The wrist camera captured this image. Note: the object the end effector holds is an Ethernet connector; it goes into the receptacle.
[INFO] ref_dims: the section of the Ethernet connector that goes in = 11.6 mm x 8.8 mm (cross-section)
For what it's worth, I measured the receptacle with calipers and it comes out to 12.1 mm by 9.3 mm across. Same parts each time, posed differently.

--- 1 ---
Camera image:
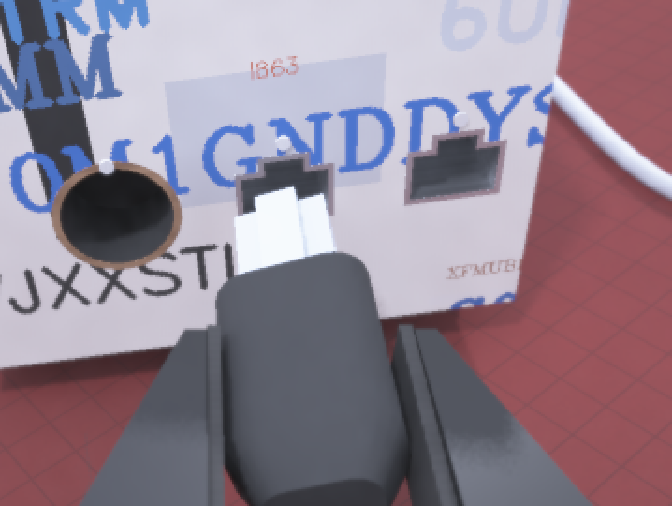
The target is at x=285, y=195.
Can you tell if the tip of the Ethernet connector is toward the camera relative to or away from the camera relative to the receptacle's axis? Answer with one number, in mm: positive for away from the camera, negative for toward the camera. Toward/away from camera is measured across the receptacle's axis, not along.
-3.0

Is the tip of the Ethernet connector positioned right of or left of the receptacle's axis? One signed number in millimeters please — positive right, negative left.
-1.1

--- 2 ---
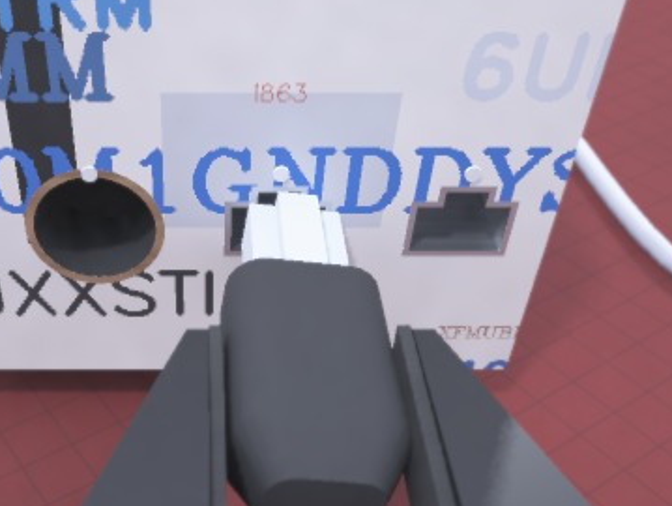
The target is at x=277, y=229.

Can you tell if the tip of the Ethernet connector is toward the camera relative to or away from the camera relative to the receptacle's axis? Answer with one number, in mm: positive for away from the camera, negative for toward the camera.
-0.1

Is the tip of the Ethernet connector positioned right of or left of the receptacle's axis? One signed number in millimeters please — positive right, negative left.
1.6

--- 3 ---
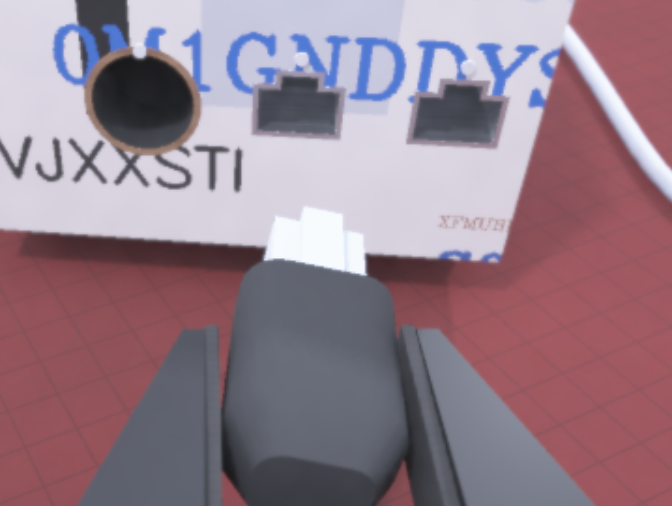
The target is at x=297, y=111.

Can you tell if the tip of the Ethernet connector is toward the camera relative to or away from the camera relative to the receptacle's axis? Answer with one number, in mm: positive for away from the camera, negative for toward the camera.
3.9

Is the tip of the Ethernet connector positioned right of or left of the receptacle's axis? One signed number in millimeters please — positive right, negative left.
3.1

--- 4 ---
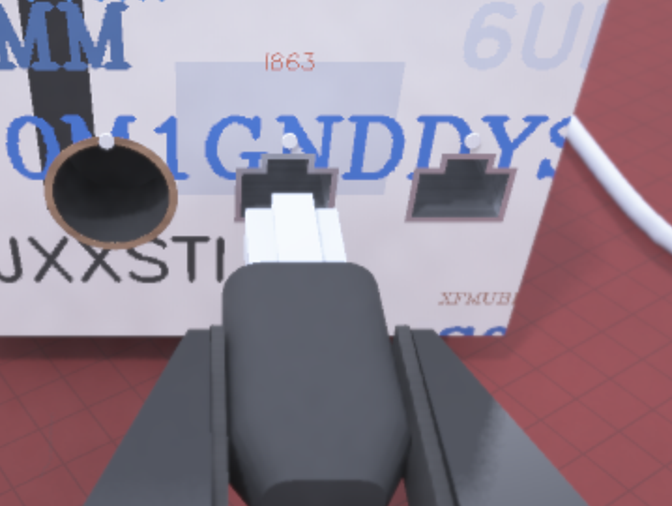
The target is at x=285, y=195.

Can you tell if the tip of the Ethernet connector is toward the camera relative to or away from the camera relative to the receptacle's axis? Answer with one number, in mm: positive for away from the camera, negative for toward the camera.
0.0

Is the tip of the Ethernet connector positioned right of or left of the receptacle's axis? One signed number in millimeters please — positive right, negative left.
0.0

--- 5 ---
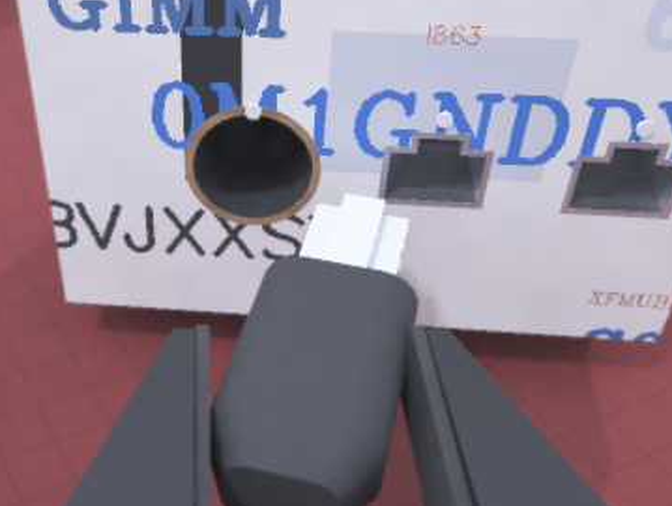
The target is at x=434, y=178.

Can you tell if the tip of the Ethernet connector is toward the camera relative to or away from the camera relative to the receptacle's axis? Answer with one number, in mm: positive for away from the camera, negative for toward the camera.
2.6

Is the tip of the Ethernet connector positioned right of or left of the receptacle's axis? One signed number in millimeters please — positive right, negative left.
-9.7

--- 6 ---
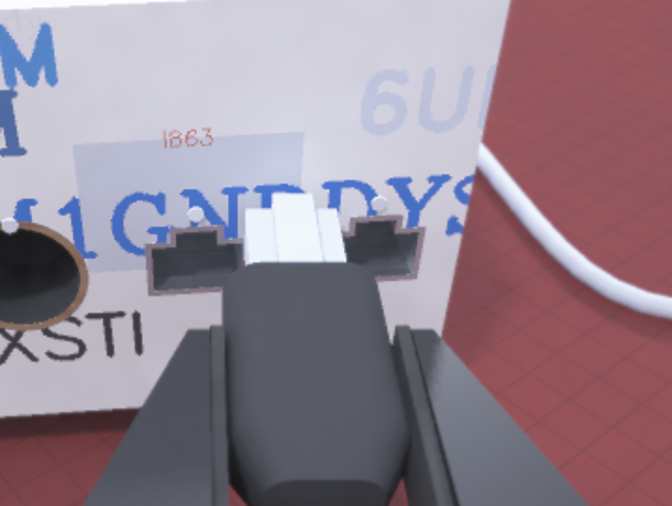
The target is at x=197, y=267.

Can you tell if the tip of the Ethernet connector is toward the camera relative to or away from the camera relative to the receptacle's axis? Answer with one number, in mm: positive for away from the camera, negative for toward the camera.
-3.8

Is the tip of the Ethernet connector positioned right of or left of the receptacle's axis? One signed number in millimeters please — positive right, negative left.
12.9
